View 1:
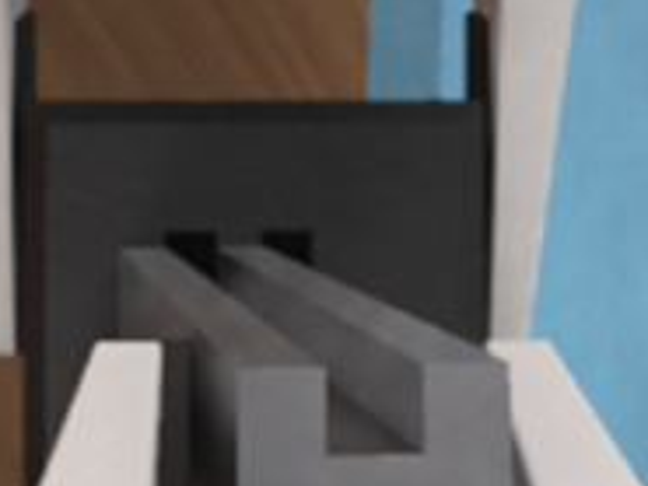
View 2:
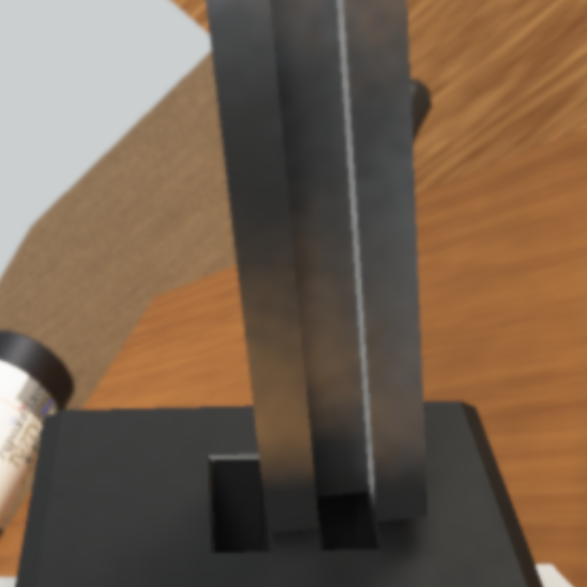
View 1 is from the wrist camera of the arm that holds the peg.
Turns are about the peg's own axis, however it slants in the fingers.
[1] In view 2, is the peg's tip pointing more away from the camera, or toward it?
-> Away
